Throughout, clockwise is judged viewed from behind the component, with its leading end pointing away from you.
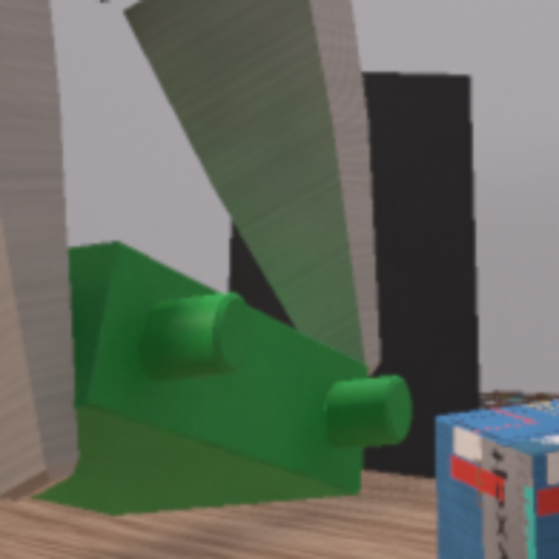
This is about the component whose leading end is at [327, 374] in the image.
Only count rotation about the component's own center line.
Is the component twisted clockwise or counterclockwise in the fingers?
counterclockwise
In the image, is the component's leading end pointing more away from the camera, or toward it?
toward
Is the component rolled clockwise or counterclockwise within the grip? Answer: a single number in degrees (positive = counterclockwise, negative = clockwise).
18
